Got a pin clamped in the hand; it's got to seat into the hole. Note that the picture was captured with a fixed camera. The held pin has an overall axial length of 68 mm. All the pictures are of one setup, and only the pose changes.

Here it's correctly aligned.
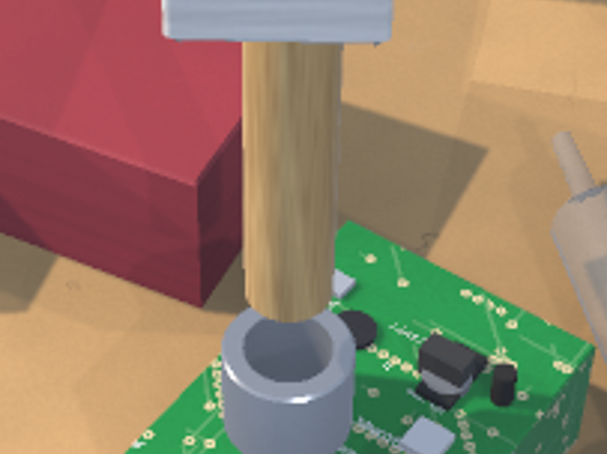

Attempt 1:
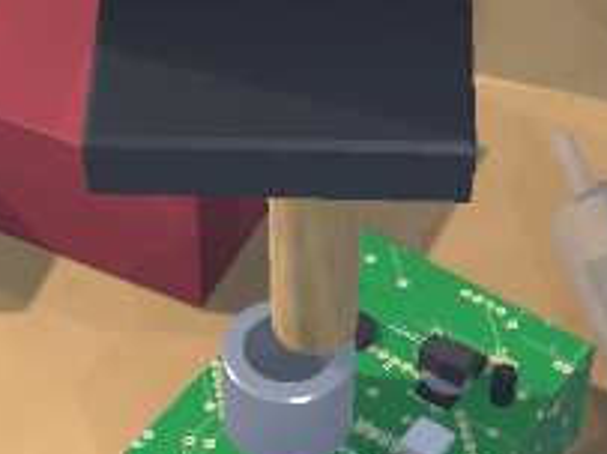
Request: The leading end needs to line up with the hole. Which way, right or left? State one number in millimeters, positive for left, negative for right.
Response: 3
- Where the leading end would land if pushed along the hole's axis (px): [314, 330]

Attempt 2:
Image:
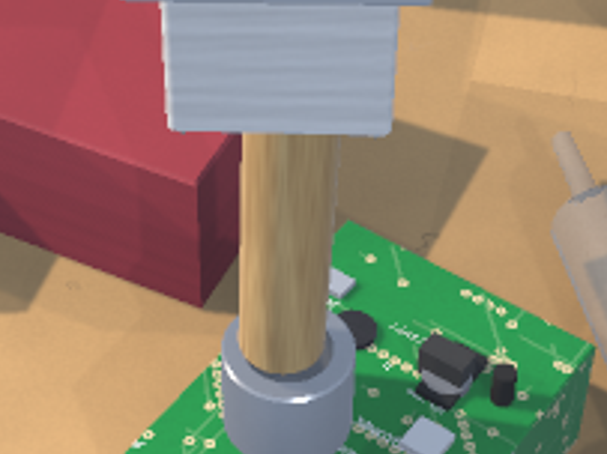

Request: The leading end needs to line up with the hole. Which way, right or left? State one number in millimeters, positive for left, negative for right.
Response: -1
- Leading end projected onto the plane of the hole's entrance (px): [281, 354]
